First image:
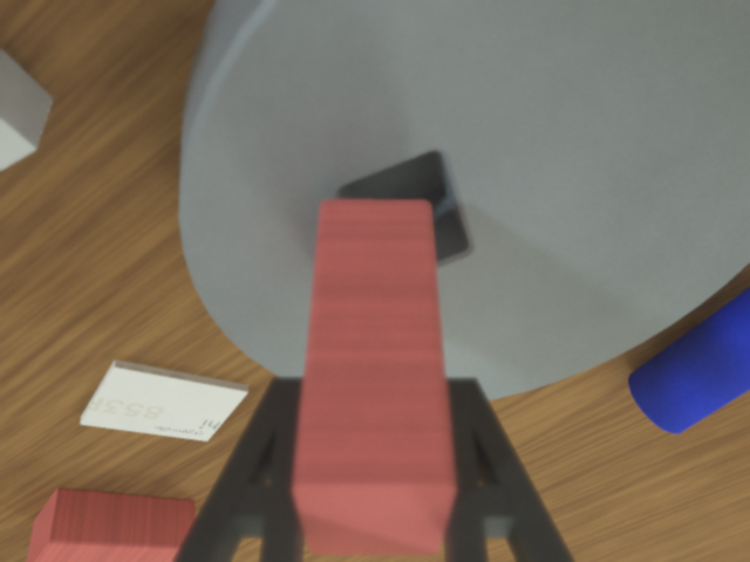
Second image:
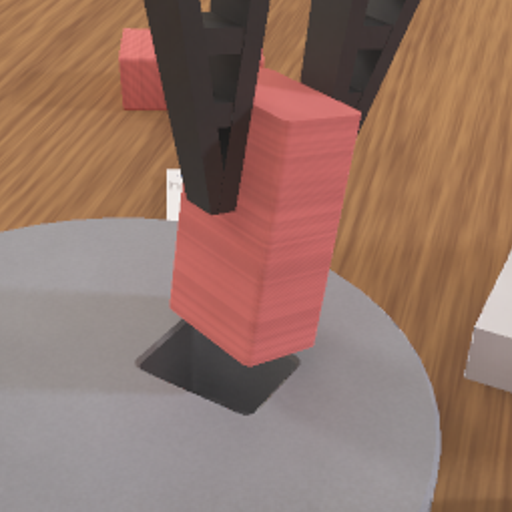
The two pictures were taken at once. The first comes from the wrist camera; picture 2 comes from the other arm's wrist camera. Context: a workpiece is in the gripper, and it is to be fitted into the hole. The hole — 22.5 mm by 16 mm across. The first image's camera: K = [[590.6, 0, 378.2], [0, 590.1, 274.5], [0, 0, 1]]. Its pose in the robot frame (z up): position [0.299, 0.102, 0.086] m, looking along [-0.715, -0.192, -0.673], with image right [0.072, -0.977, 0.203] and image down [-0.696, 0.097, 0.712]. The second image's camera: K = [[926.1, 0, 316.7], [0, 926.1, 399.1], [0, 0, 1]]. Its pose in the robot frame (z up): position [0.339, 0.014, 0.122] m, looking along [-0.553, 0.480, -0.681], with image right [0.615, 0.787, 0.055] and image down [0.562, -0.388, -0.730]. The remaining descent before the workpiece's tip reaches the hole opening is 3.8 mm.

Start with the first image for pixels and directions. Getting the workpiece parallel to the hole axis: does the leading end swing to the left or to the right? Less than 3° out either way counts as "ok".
left

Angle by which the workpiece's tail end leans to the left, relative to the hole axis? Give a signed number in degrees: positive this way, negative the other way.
12
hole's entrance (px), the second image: (218, 362)
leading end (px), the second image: (241, 325)
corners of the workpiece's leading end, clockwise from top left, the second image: (166, 305), (236, 288), (317, 345), (247, 367)
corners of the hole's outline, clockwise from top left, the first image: (336, 192), (441, 149), (472, 251), (383, 285)

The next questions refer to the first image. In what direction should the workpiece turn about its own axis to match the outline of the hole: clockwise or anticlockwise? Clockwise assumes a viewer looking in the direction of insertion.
anticlockwise

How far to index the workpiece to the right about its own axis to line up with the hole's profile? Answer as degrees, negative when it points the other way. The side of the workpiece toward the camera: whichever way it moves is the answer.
-18
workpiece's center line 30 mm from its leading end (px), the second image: (267, 155)

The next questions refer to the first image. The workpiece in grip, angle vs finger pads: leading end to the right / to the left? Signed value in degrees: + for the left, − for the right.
0
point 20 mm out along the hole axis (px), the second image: (216, 263)
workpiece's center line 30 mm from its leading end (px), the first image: (374, 440)
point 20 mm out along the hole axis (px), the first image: (445, 323)
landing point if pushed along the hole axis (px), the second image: (241, 342)
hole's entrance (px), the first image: (409, 224)
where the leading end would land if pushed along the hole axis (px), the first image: (370, 237)
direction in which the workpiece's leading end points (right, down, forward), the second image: [-0.18, 0.82, 0.54]

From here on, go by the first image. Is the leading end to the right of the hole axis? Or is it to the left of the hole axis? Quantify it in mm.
left, 6.4 mm
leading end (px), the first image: (375, 254)

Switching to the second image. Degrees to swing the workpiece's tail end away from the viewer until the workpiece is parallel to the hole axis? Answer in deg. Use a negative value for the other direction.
-9

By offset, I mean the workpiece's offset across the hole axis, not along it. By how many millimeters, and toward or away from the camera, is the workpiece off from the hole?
5.1 mm away from the camera.

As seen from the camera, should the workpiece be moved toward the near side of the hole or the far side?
near
